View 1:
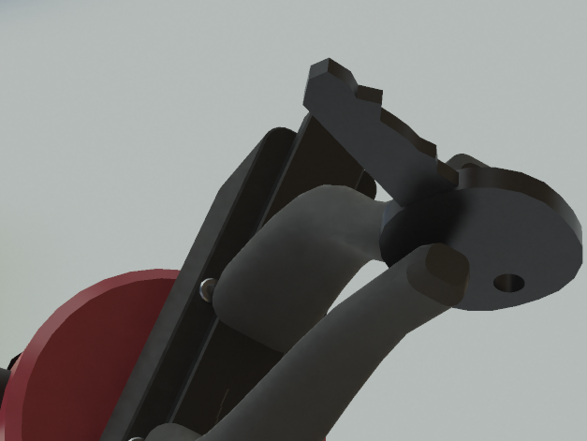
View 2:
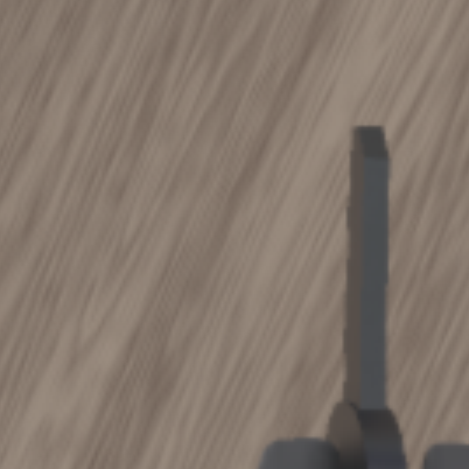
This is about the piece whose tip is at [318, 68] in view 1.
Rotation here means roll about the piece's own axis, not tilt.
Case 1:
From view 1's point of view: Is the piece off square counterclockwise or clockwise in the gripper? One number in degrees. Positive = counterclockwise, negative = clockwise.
20
